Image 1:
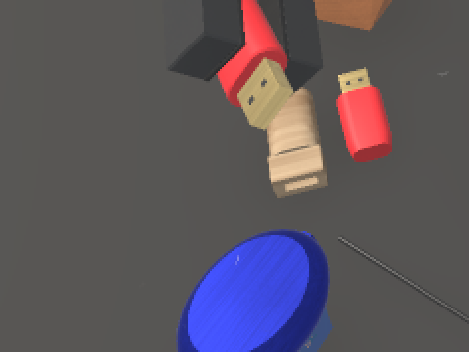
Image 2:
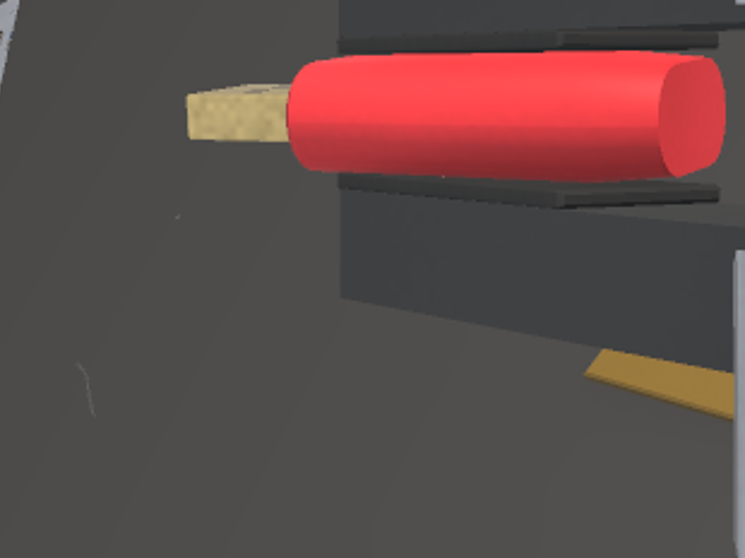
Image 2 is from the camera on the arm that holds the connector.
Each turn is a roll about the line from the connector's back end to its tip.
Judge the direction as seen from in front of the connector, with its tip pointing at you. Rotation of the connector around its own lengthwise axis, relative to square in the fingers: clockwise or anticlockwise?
Clockwise
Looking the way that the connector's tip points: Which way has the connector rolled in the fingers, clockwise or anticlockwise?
Anticlockwise
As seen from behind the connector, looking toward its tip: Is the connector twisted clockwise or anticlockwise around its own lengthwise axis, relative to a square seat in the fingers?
Anticlockwise
